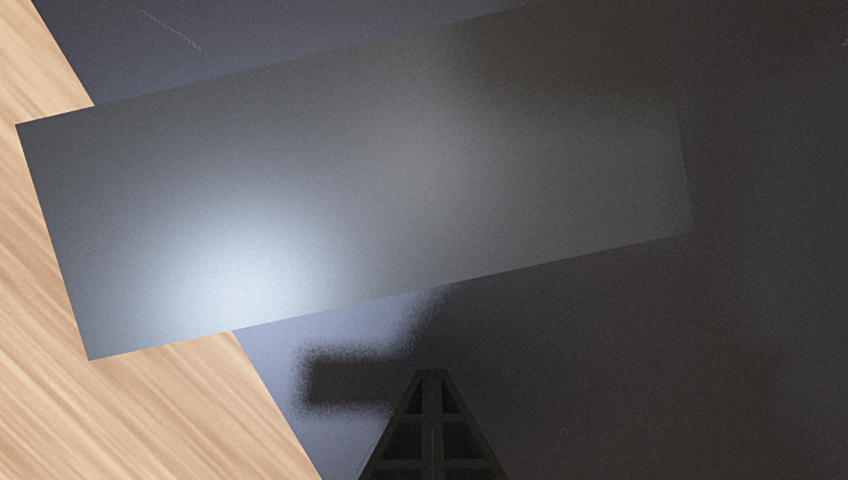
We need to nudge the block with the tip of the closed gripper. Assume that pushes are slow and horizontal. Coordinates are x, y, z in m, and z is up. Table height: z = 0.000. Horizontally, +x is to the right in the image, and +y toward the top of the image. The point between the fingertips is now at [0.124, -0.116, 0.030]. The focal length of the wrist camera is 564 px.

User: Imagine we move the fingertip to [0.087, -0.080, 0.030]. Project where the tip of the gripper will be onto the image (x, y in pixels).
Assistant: [246, 224]

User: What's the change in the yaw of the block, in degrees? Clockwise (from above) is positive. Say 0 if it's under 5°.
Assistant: 23
